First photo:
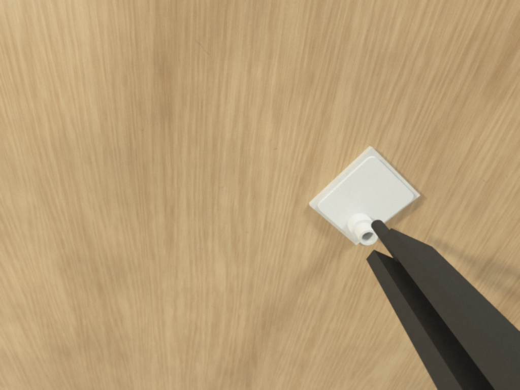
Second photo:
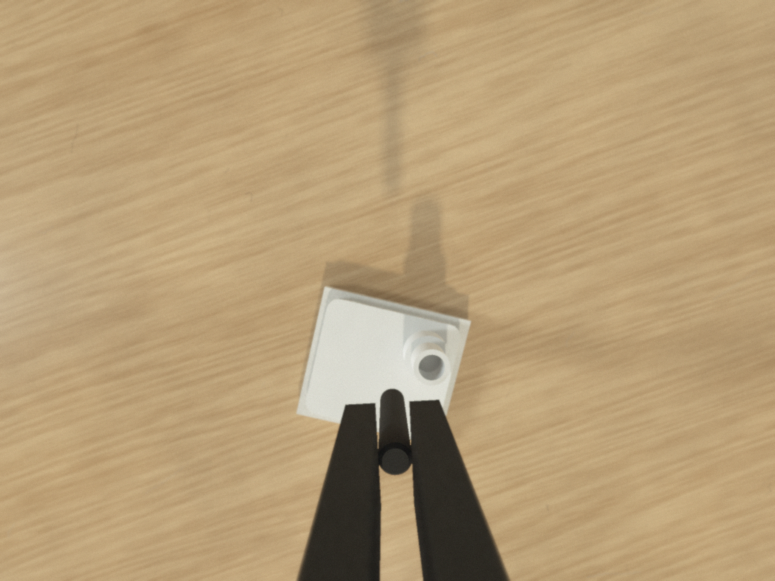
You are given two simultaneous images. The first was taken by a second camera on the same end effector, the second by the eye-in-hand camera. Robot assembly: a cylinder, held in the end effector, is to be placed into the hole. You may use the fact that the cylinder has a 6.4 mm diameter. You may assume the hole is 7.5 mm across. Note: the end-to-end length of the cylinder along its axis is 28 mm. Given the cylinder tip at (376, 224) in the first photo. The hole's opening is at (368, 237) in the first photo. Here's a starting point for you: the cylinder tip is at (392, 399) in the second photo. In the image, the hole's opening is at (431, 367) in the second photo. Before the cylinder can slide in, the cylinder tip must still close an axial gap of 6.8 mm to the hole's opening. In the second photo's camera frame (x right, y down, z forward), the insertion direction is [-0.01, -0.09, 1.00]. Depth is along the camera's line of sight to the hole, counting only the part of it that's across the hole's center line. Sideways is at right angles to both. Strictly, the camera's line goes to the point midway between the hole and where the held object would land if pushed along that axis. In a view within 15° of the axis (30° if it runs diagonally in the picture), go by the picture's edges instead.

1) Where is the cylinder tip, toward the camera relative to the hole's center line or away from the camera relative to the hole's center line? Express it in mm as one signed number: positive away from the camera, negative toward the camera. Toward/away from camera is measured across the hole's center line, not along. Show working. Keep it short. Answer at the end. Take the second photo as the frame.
The second photo: tip at (392, 399), hole at (431, 367)
The first photo: tip at (376, 224), hole at (368, 237)
Let g be the gap along the axis, d the offset away from the second photo's camera, and s the offset to the right in the second photo
s ≈ -12.4 mm
In the second photo it looks 3.4 mm out along the axis: 0.33 g + 0.93 d + 0.18 s = 3.4
In the first photo it looks -4.2 mm out along the axis: 0.62 g - 0.61 d + 0.5 s = -4.2
Solving: g = 6.8 mm, d = 3.6 mm
Answer: 3.6
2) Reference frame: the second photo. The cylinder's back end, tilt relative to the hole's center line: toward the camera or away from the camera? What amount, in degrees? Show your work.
If it were straight, the cylinder would be seen about 22° from end-on
It's seen about 22° from end-on
Its back end leans 22 - 22 = 0°
Answer: 0°
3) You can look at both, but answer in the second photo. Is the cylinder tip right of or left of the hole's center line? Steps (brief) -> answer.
Tip at (392, 399), hole at (431, 367)
Gap along the axis ≈ 6.8 mm
Pushed straight in, it lands at (391, 389)
Its miss has a component of 44.0 px left
Scale that way ≈ 3.54 px/mm
Offset = 44.0 / 3.54 = 12.4 mm
Answer: left
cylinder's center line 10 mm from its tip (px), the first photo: (384, 234)
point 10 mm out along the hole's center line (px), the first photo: (375, 247)
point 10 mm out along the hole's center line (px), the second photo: (437, 379)
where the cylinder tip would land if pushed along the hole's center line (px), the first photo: (371, 218)
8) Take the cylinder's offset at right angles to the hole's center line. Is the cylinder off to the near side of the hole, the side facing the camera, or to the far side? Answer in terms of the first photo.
near
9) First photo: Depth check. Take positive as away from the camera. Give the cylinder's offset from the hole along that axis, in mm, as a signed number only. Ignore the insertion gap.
-10.4
